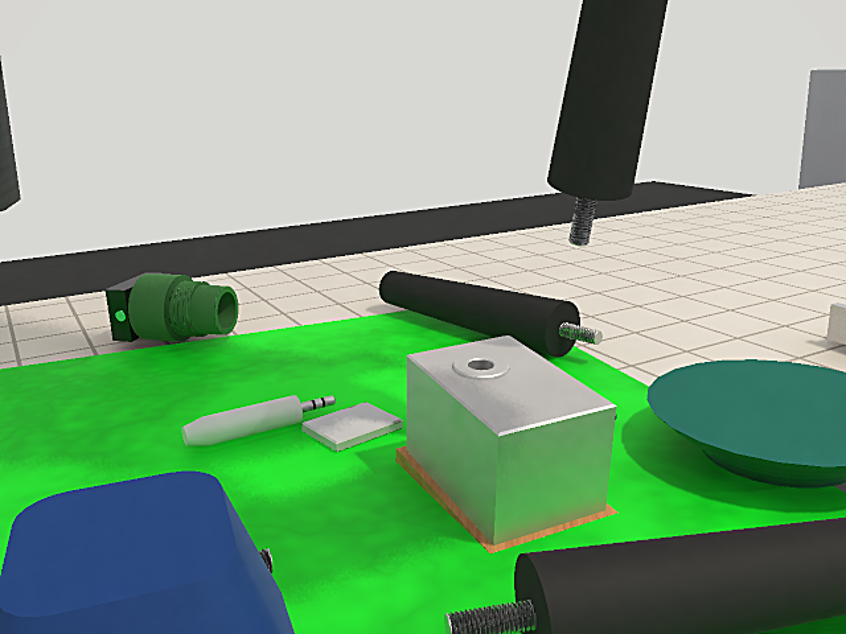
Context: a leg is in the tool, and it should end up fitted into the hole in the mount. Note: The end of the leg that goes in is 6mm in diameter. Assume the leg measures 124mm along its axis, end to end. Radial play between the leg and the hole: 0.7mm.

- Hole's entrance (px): [480, 364]
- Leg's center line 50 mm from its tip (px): [612, 65]
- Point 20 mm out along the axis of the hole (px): [483, 297]
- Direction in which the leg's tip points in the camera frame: [-0.08, 0.87, 0.48]
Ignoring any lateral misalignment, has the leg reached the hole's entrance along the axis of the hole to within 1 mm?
No
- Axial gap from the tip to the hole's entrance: 30.4 mm
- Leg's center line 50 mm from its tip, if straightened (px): [592, 61]
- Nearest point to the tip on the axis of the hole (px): [484, 260]
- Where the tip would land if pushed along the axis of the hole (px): [570, 339]
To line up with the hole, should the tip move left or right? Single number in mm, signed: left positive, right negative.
25.6
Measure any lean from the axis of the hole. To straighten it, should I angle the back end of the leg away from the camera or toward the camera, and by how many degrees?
Away from the camera, 7 degrees
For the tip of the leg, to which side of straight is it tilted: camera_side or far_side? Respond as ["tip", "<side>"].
["tip", "far_side"]
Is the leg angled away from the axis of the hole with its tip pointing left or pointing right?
Left
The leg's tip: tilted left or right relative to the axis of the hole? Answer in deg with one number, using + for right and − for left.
-6
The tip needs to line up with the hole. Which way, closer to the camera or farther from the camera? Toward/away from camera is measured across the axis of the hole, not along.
Closer
